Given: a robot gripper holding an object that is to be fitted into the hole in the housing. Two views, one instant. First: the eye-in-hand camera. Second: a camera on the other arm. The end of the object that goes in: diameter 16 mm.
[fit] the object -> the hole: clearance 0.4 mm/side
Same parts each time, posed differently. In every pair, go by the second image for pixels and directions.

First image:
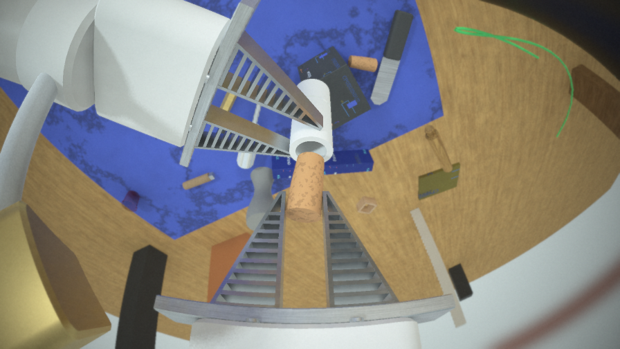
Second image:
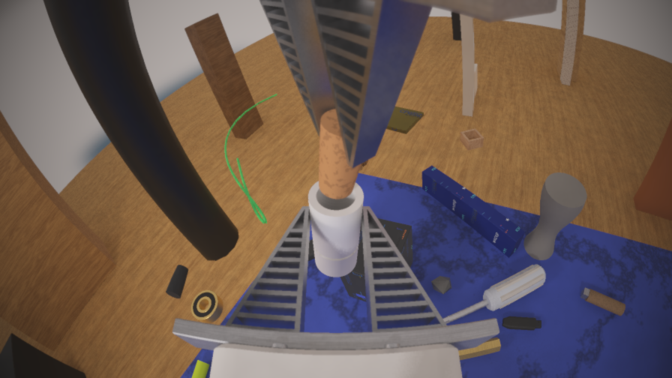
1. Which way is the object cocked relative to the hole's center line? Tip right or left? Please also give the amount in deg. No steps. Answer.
6° left
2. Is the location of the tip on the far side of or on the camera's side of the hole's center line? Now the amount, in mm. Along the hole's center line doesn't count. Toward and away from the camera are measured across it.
0.1 mm to the camera's side
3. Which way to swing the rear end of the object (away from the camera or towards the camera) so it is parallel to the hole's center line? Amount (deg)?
3° away
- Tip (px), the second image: [336, 185]
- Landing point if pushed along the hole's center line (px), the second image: [336, 195]

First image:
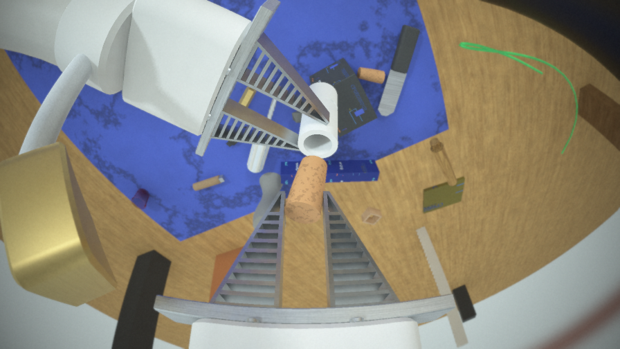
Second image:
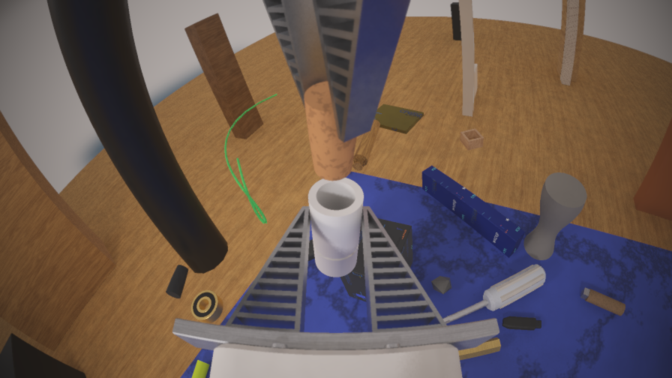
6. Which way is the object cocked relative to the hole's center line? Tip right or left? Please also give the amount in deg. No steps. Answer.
0°
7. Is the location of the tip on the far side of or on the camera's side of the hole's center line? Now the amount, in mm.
2.1 mm to the camera's side
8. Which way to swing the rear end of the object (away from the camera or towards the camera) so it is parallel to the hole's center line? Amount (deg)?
8° away
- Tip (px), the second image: [332, 166]
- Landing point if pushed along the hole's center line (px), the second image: [333, 198]

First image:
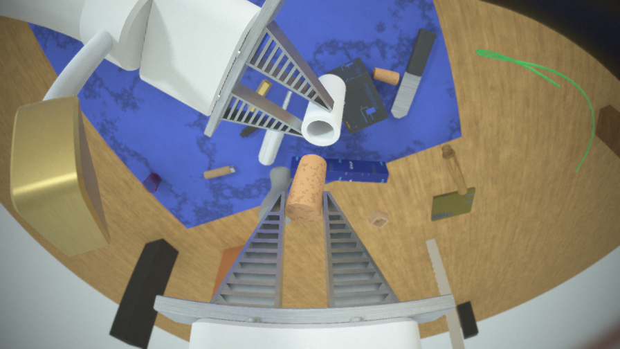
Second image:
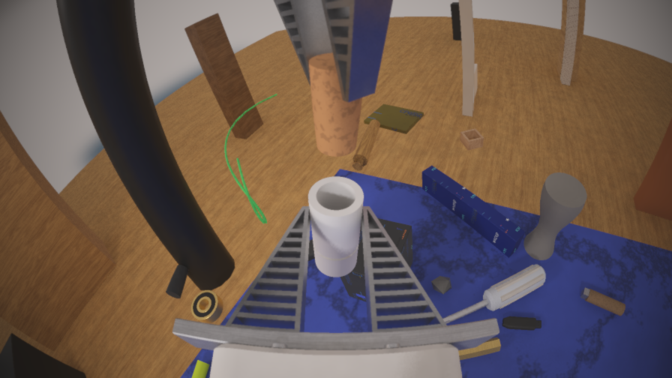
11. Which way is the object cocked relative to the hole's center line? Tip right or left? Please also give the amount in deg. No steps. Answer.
0°
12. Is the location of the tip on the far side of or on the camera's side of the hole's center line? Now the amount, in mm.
0.1 mm to the far side
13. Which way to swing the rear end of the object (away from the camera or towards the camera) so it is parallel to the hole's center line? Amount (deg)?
0°
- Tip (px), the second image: [336, 144]
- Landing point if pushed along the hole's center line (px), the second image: [336, 195]

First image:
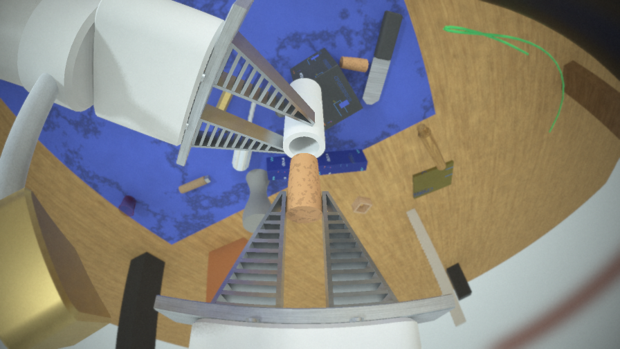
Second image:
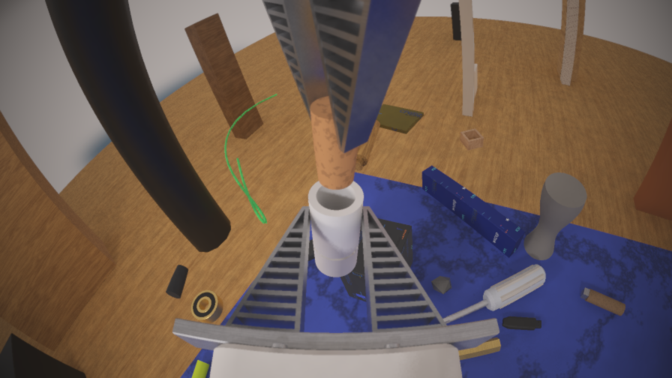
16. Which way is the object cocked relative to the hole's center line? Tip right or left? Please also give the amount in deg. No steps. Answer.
0°
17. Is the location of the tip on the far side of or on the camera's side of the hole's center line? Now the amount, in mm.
0.0 mm
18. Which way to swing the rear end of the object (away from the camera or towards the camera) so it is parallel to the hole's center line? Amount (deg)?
0°
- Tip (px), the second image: [336, 177]
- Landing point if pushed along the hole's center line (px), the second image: [336, 195]

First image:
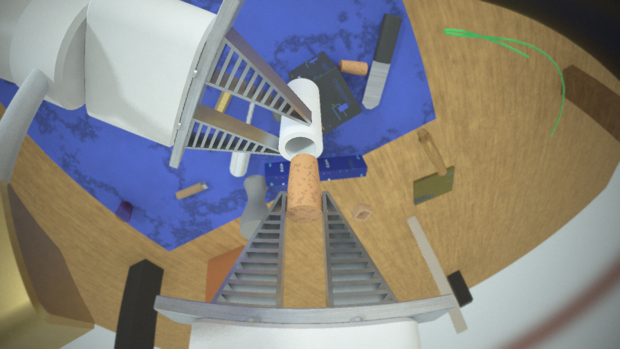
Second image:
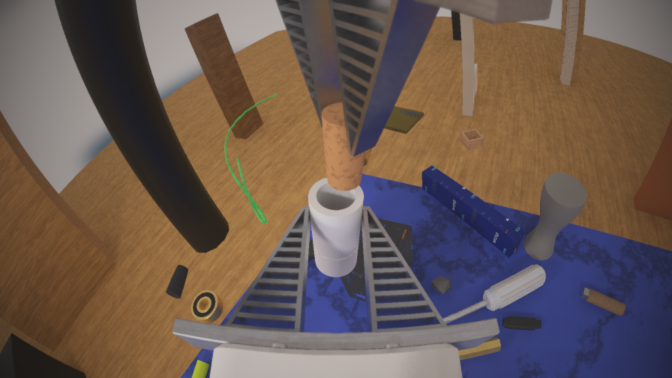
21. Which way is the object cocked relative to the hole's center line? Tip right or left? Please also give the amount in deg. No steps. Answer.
0°
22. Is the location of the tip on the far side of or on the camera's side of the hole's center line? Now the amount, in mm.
4.2 mm to the far side
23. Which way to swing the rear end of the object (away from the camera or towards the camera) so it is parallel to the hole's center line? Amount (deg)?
0°
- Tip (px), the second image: [344, 179]
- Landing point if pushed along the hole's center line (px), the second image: [343, 188]

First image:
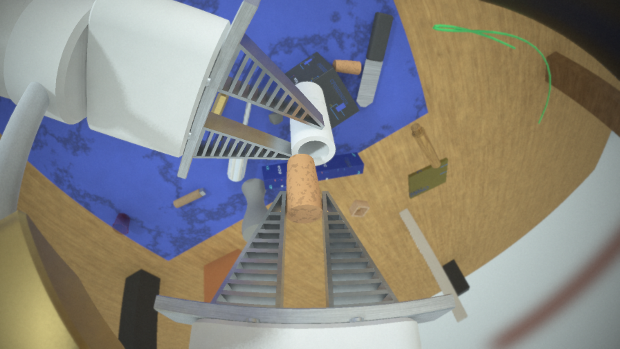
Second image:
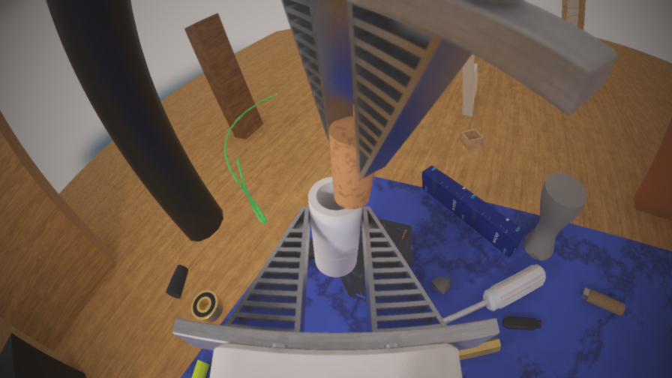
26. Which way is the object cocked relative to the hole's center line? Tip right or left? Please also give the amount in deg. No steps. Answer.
0°
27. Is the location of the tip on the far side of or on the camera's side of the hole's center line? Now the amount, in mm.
4.4 mm to the camera's side
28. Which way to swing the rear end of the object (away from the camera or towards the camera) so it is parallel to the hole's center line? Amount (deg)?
1° away
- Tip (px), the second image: [351, 195]
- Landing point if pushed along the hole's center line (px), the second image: [351, 203]
